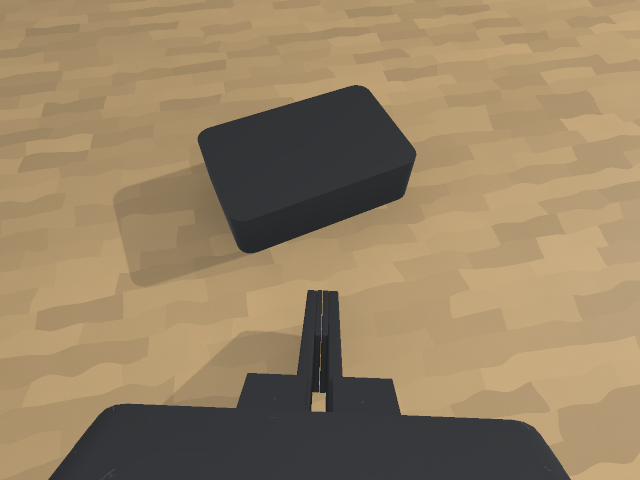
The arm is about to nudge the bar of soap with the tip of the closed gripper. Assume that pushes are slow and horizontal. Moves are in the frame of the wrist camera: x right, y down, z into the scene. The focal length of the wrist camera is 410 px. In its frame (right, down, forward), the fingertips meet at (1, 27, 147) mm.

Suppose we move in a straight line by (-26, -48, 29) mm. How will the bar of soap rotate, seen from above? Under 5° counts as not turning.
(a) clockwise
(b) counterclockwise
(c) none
a
